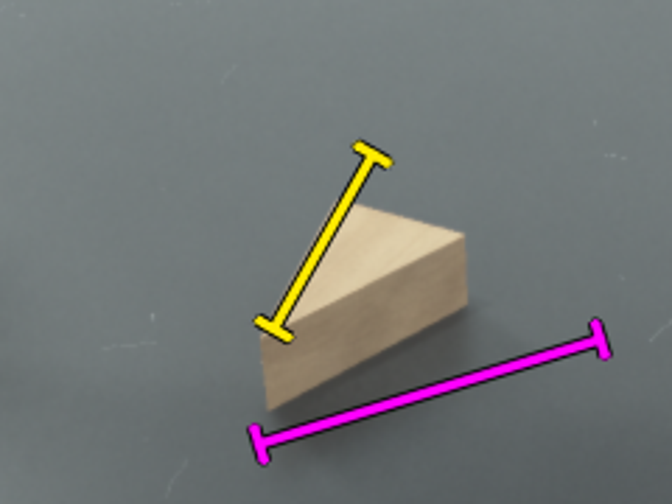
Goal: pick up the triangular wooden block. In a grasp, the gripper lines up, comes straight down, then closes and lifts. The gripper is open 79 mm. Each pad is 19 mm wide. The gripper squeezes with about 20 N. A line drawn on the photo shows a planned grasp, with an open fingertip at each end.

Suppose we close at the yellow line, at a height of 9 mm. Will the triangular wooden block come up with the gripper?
No
